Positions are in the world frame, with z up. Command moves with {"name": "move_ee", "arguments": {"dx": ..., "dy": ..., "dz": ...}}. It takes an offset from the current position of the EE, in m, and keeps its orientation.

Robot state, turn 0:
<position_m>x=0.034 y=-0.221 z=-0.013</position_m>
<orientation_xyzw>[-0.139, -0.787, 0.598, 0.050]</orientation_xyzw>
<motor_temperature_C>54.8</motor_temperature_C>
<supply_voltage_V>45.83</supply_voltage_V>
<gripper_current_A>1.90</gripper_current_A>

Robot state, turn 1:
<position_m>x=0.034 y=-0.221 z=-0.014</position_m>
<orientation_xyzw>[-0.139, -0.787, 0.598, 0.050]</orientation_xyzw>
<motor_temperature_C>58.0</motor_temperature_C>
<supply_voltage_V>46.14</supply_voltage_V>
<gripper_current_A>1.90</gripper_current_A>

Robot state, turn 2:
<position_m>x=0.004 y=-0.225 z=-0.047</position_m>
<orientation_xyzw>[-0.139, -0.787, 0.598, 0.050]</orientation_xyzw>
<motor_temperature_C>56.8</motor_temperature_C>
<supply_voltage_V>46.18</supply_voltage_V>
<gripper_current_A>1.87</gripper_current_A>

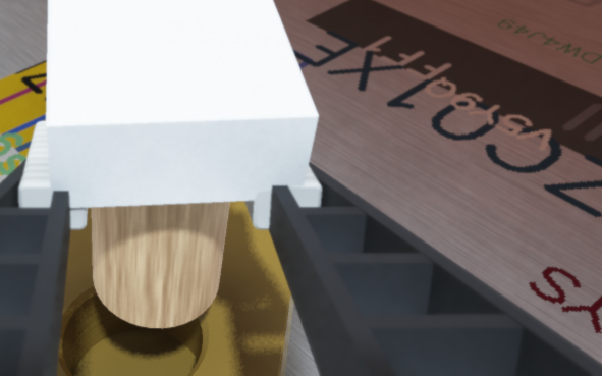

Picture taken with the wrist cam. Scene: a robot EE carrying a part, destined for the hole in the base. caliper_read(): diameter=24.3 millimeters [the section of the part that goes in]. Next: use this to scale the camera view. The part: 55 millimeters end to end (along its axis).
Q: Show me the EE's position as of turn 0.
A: x=0.034 y=-0.221 z=-0.013

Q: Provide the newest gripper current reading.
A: 1.87 A

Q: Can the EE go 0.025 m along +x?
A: {"name": "move_ee", "arguments": {"dx": 0.025, "dy": 0.000, "dz": 0.000}}
